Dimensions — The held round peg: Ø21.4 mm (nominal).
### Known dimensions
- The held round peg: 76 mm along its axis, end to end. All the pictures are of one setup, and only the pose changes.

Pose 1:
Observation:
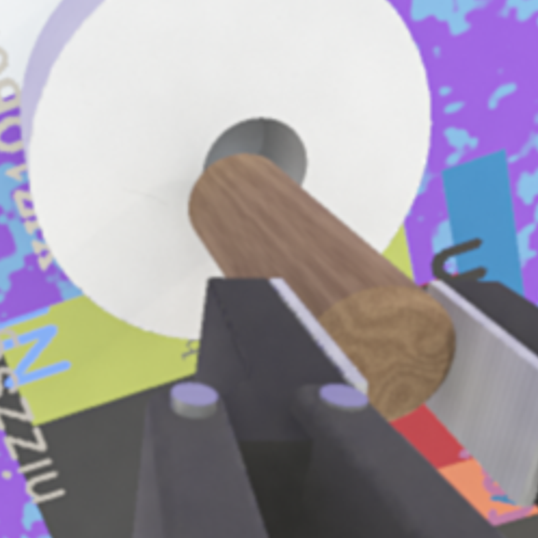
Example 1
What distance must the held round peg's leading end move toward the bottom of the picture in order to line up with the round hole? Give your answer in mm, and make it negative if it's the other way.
-4.8
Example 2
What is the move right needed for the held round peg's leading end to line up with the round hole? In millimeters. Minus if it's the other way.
5.5

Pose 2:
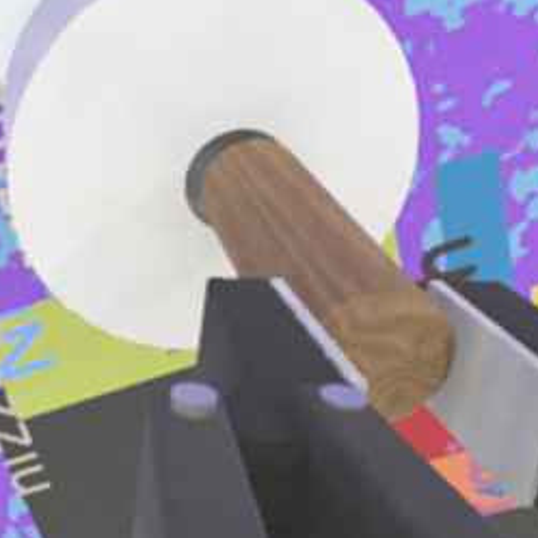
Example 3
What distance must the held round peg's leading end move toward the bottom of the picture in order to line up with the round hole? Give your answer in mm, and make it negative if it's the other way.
-0.2
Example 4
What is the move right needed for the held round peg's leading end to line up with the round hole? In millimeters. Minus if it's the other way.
-1.9
